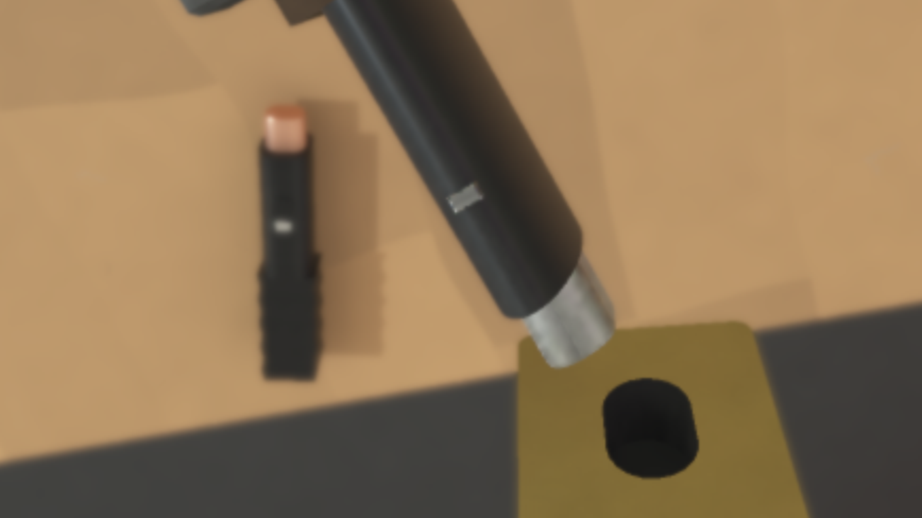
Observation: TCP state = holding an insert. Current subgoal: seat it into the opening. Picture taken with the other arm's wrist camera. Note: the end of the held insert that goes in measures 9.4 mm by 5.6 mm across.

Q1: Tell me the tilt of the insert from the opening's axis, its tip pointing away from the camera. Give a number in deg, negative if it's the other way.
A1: -17

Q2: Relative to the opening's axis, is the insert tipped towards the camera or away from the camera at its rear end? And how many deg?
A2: away, 17°

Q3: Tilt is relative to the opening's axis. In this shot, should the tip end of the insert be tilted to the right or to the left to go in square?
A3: It should be tilted to the left.

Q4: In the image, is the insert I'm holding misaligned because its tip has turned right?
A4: Yes

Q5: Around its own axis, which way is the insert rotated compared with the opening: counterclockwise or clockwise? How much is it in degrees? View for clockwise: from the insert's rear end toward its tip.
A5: counterclockwise, 2°

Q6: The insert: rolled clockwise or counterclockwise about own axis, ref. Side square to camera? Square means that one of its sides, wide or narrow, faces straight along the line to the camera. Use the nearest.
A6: clockwise

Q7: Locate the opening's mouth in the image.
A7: (649, 425)

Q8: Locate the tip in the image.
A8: (583, 336)

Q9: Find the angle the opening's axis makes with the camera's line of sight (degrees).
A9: 48°

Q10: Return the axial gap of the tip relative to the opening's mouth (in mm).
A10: 8.3 mm

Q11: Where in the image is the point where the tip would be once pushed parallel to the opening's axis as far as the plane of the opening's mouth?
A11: (585, 426)

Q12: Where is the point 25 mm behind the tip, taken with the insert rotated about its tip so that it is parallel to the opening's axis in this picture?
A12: (576, 20)
